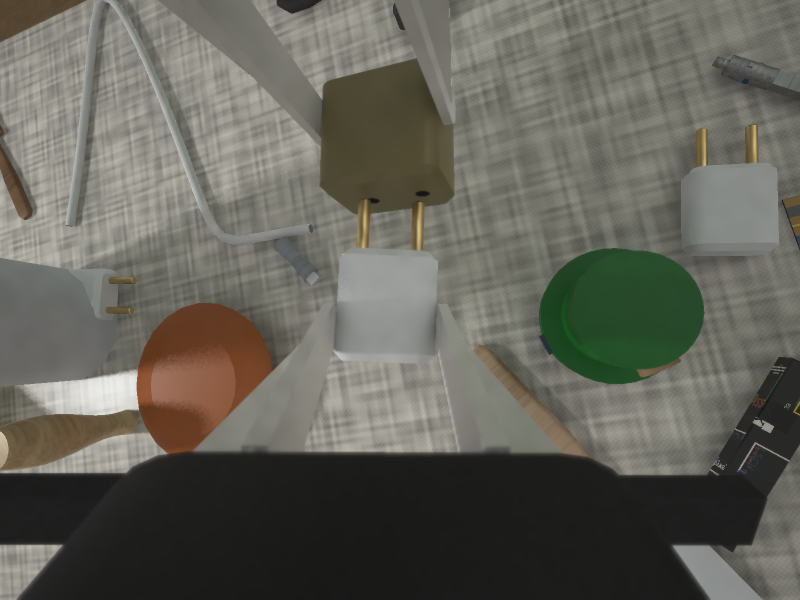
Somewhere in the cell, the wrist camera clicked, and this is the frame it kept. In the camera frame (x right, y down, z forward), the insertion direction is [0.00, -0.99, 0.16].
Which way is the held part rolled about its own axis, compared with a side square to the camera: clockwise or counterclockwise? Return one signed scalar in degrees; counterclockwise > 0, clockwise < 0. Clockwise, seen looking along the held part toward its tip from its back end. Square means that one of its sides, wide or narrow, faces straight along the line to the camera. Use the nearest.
1.1
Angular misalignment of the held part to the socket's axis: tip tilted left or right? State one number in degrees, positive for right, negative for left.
2.4
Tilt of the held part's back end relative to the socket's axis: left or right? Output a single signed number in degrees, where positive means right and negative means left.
-2.4
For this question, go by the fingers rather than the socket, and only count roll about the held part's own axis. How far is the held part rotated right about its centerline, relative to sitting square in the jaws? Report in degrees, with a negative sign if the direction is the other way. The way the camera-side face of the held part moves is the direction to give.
0.0
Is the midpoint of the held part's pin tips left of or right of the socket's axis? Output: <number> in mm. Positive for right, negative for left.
-2
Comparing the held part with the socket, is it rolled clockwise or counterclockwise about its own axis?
Clockwise
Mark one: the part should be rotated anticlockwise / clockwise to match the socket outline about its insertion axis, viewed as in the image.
anticlockwise
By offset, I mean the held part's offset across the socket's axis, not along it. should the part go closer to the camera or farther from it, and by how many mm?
farther from the camera, 1 mm
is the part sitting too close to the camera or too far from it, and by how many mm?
too close to the camera, 1 mm
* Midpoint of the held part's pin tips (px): (391, 201)
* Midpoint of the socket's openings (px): (397, 197)
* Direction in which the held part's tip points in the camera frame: [0.04, -0.99, 0.15]
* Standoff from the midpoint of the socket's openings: 2 mm
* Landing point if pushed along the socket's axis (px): (391, 195)
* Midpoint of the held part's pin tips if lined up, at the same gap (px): (397, 203)
